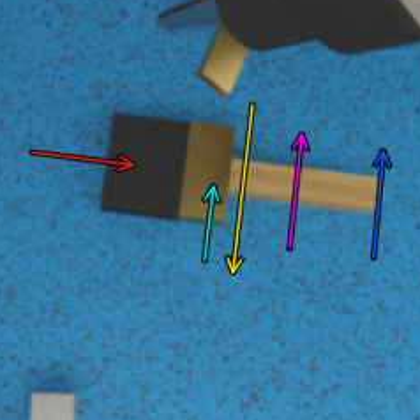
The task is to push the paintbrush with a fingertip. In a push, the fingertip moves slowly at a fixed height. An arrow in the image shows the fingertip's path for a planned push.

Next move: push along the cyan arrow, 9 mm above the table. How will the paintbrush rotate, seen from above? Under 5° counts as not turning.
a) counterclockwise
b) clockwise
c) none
c
